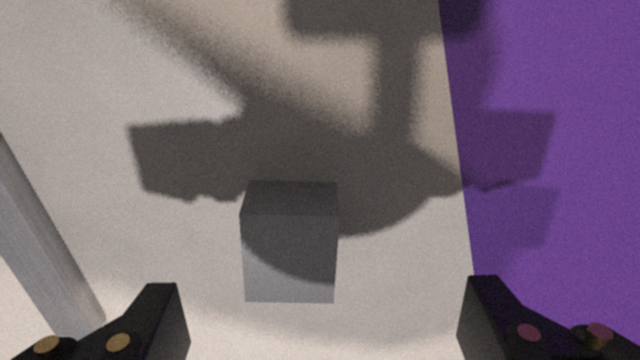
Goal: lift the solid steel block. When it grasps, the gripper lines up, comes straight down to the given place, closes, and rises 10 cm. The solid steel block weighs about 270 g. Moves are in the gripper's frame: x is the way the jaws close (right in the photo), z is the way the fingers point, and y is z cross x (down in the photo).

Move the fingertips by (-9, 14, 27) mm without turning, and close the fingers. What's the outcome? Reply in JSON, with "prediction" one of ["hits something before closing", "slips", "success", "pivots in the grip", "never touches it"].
{"prediction": "never touches it"}
